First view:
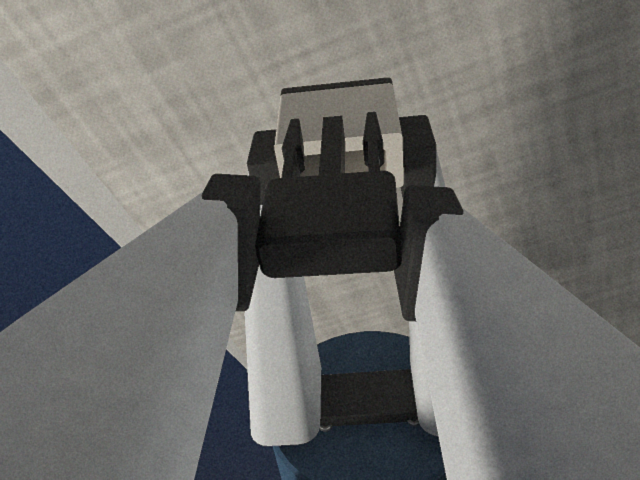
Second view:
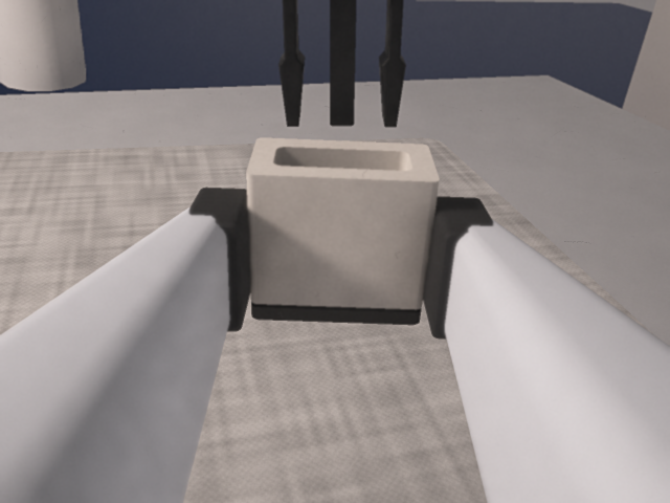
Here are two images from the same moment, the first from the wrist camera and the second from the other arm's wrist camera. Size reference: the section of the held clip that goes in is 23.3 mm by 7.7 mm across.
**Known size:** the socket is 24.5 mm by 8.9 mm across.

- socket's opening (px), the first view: (340, 166)
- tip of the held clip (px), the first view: (334, 129)
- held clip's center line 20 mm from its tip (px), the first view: (332, 176)
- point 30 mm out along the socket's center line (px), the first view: (343, 243)
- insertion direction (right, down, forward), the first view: [0.00, -0.66, 0.75]
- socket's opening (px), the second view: (342, 158)
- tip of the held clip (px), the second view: (341, 120)
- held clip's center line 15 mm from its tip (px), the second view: (342, 41)
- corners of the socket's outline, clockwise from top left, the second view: (276, 146), (408, 151), (413, 171), (272, 165)
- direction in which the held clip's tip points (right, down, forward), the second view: [-0.01, 0.86, 0.50]
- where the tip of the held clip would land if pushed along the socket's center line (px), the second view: (340, 132)
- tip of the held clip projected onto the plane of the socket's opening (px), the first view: (334, 123)
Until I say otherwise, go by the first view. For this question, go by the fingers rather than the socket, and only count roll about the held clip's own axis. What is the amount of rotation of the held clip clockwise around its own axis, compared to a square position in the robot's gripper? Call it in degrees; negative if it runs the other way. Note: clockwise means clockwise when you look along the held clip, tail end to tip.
-10
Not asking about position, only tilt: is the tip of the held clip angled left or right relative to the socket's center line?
right
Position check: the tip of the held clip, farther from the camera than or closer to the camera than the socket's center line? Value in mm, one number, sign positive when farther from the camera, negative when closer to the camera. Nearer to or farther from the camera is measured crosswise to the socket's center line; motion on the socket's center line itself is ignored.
-12.9
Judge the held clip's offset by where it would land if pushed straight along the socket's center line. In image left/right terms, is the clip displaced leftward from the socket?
Yes
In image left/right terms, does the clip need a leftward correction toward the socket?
No
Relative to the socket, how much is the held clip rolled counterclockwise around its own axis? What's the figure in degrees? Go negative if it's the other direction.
0
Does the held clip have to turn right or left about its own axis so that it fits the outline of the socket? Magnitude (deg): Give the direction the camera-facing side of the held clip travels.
0°
